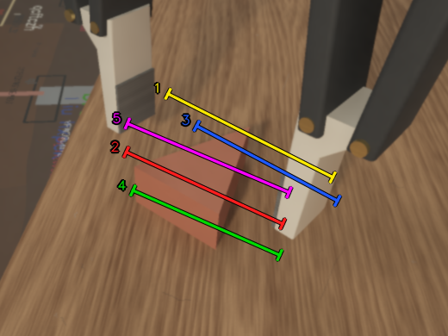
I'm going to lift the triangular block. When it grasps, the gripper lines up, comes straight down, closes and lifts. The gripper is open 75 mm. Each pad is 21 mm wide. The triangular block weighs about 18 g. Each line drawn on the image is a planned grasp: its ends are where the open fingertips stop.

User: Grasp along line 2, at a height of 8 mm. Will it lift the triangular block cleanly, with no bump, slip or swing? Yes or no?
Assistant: Yes
